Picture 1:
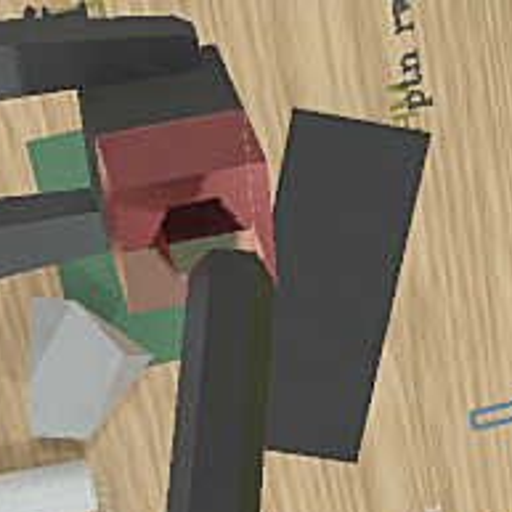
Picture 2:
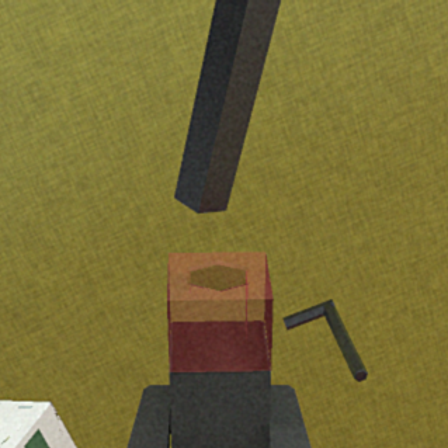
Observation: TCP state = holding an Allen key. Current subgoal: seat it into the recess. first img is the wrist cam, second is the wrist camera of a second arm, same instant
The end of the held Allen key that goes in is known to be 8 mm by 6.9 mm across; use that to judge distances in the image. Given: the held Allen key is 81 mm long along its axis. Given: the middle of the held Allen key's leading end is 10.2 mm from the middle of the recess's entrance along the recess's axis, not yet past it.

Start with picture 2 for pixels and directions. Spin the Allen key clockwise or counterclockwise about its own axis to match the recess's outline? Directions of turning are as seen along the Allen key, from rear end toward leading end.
Counterclockwise
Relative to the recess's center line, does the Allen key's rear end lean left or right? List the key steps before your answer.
Leading end at (201, 198)
20 mm back along its center line: (234, 59)
If it were straight, that would be at (199, 38)
The difference has a component of 34.1 px right
At about 8.52 px/mm, that's 34.1 / 8.52 = 4.0 mm
Its rear end leans asin(4.0 / 20) = 12° that way, so its leading end points left
Answer: Right
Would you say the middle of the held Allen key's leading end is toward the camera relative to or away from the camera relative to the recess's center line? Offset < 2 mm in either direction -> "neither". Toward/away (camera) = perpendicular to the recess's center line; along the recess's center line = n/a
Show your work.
Picture 2: leading end at (201, 198), recess at (218, 275)
Picture 1: leading end at (232, 273), recess at (197, 239)
Let g be the gap along the axis, d the offset away from picture 2's camera, and s the offset to the right in picture 2
s ≈ -2.2 mm
In picture 2 it looks 9.9 mm out along the axis: 0.91 g + 0.42 d = 9.9
In picture 1 it looks 1.9 mm across the axis (right is positive): 0.97 d - 0.23 s = 1.9
Solving: g = 10.2 mm, d = 1.4 mm
Answer: neither
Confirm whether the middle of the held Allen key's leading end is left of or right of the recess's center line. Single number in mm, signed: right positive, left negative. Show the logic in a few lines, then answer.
Leading end at (201, 198), recess at (218, 275)
Gap along the axis ≈ 10.2 mm
Pushed straight in, it lands at (202, 270)
Its miss has a component of 16.3 px left
Scale that way ≈ 7.45 px/mm
Offset = 16.3 / 7.45 = 2.2 mm
Answer: -2.2
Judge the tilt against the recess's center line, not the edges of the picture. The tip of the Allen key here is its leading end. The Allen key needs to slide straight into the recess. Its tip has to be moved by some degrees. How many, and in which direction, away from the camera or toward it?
16 degrees, toward the camera.
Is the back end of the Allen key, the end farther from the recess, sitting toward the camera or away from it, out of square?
Toward the camera
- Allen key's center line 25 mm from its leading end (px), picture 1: (215, 484)
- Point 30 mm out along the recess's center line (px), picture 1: (264, 420)
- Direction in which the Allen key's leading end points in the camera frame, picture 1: [0.06, -0.85, 0.52]
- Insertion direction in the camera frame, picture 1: [-0.20, -0.70, 0.68]
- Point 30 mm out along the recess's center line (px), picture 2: (218, 43)
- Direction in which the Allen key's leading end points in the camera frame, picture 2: [-0.20, 0.66, 0.73]
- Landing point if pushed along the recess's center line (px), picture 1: (210, 216)
